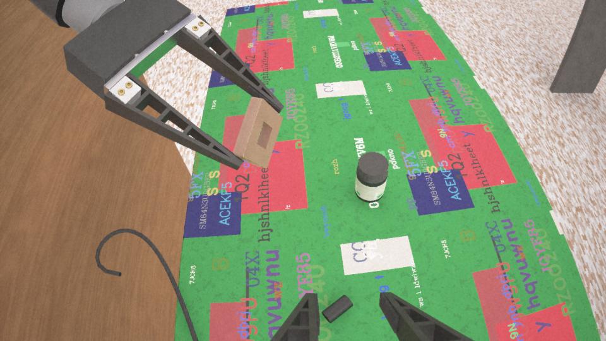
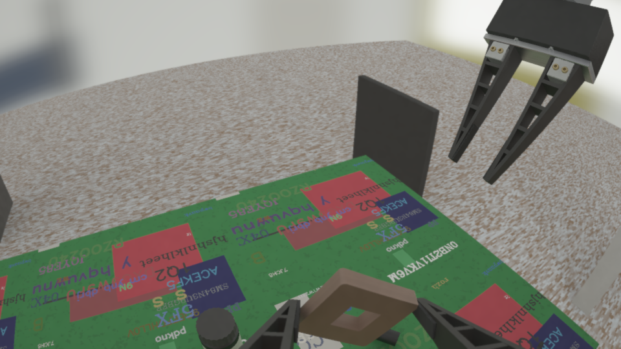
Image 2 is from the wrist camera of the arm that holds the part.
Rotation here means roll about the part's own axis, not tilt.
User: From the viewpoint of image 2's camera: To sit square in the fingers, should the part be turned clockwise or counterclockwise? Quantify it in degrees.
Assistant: counterclockwise, 29°
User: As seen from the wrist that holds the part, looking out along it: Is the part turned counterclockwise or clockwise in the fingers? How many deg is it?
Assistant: clockwise, 29°
